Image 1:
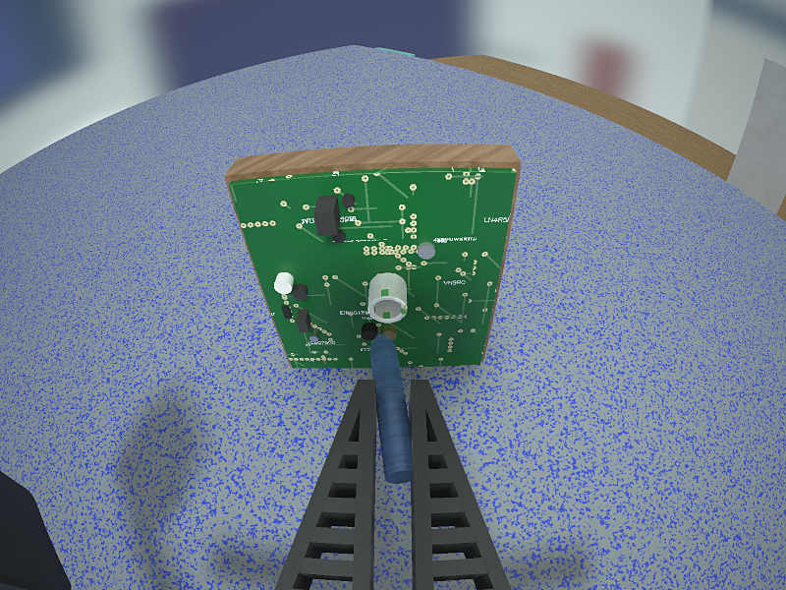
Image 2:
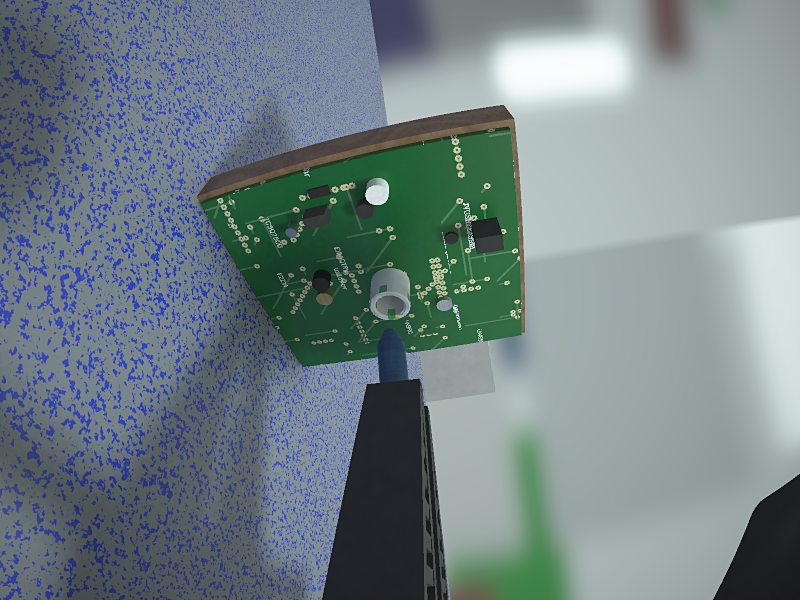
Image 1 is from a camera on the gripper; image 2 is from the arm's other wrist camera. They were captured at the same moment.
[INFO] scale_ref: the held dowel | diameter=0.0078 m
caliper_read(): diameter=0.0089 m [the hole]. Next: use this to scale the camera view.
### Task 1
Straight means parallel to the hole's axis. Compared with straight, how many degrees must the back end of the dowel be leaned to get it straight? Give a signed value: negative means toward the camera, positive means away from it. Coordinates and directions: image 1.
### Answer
+4°
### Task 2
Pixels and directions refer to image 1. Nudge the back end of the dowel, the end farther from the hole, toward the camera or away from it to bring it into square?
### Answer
Away from it
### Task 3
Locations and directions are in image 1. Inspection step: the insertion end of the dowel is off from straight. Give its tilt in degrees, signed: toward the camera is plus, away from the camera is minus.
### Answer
-4°
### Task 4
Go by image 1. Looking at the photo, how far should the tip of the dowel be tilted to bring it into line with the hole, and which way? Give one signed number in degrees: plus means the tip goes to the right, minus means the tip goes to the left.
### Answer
7°
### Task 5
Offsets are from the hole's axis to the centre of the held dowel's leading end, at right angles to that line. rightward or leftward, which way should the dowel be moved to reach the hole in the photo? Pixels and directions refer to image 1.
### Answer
rightward
